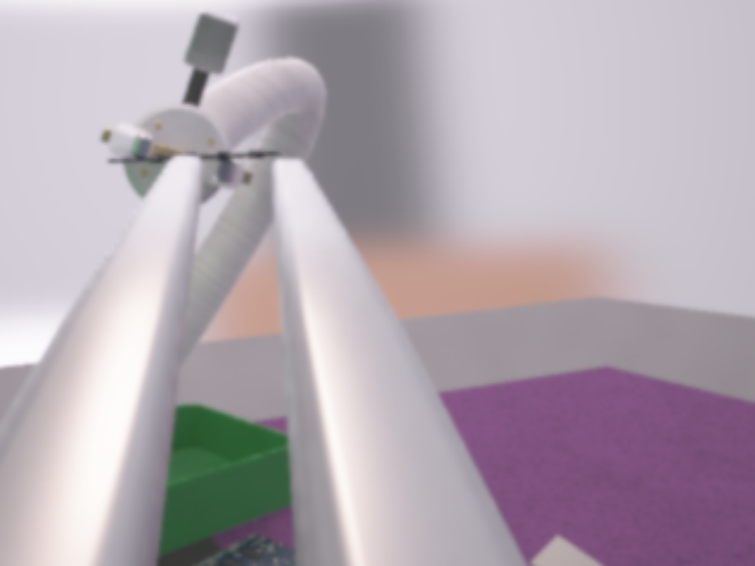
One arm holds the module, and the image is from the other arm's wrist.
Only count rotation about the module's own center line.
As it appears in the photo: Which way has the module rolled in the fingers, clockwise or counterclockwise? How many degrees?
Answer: counterclockwise, 19°
